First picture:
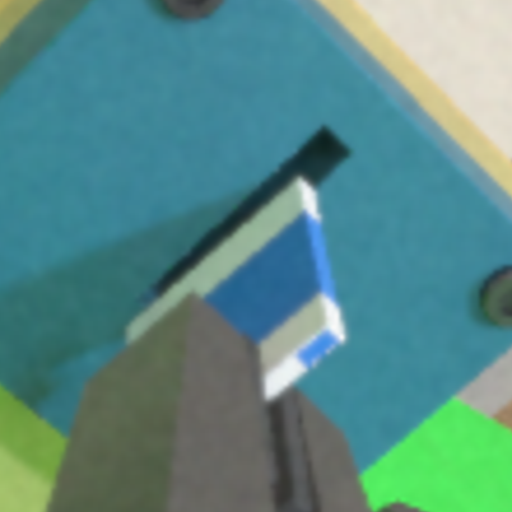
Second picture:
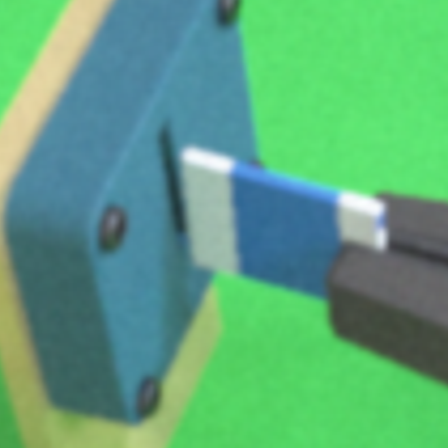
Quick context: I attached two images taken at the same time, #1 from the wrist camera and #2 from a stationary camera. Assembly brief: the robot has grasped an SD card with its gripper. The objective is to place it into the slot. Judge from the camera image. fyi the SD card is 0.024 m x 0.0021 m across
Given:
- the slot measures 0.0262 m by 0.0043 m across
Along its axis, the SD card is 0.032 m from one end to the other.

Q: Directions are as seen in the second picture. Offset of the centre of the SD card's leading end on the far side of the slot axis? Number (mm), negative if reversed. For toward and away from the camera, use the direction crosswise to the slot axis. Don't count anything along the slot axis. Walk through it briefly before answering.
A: The second picture: leading end at (189, 207), slot at (174, 186)
The first picture: leading end at (218, 260), slot at (243, 228)
Let g be the gap along the axis, d the offset away from the second picture's camera, and s the offset downward in the second picture
s ≈ 2.6 mm
In the second picture it looks 2.9 mm out along the axis: 0.94 g + 0.33 d = 2.9
In the first picture it looks 2.3 mm out along the axis: 0.44 g + 0.84 d - 0.32 s = 2.3
Solving: g = 2.2 mm, d = 2.6 mm
Answer: 2.6
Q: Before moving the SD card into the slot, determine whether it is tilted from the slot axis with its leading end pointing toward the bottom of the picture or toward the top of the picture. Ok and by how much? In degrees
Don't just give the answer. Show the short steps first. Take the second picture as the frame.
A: Leading end at (189, 207)
20 mm back along its center line: (308, 241)
If it were straight, that would be at (311, 232)
The difference has a component of 8.9 px toward the bottom of the picture
At about 6.48 px/mm, that's 8.9 / 6.48 = 1.4 mm
Its tail end leans asin(1.4 / 20) = 4° that way, so its leading end points toward the top of the picture
Answer: Up, 4°
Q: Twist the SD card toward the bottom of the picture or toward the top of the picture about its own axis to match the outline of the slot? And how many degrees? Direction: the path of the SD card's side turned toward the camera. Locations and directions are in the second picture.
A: Down, 1°
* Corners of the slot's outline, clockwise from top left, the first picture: (138, 299), (323, 126), (352, 154), (167, 324)
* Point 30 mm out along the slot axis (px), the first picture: (284, 369)
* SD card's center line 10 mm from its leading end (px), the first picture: (222, 304)
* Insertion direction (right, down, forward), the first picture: [-0.08, -0.55, 0.83]
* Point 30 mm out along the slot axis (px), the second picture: (357, 224)
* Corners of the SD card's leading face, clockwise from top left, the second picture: (186, 148), (198, 254), (192, 263), (181, 157)
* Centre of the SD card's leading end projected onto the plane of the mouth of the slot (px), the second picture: (176, 204)
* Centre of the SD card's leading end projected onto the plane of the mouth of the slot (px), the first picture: (215, 250)
